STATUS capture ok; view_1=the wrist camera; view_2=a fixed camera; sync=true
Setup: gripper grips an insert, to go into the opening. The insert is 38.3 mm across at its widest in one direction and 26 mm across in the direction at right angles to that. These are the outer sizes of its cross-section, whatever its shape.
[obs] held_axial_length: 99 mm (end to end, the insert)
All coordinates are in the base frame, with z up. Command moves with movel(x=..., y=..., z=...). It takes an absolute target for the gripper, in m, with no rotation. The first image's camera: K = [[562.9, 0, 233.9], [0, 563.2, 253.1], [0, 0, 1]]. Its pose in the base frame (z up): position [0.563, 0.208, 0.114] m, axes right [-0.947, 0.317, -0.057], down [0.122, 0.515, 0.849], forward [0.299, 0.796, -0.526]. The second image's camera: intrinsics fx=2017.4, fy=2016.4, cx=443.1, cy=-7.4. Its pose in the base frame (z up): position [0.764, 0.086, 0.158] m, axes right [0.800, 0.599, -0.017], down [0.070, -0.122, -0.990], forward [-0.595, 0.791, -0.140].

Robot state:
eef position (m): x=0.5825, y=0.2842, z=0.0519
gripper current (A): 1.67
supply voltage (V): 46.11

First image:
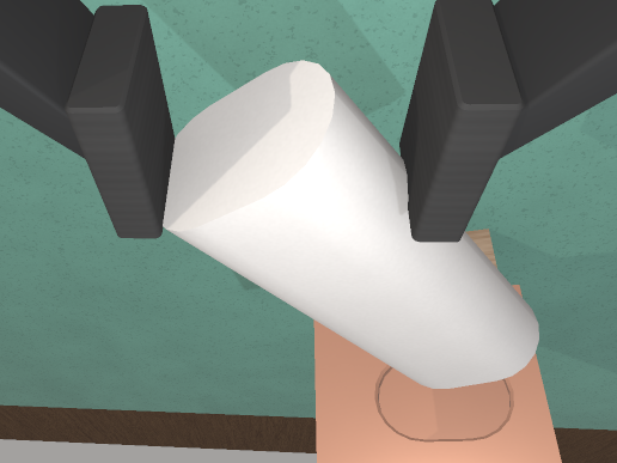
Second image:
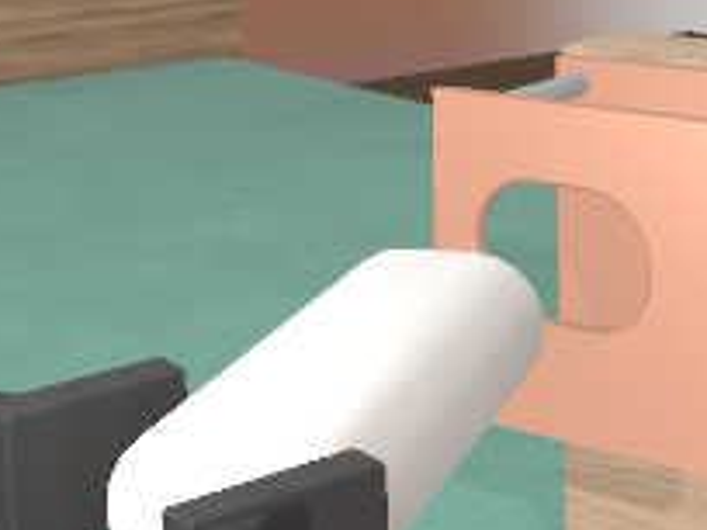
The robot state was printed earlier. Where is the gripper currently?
x=0.5825, y=0.2842, z=0.0519

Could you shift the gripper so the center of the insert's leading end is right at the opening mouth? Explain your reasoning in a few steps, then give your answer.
Now at x=0.5825, y=0.2842, z=0.0519
Move by x=0.0073, y=0.0271, z=0.0066
x: 0.5825 + 0.0073 = 0.5898
y: 0.2842 + 0.0271 = 0.3113
z: 0.0519 + 0.0066 = 0.0585
Final answer: movel(x=0.5898, y=0.3113, z=0.0585)
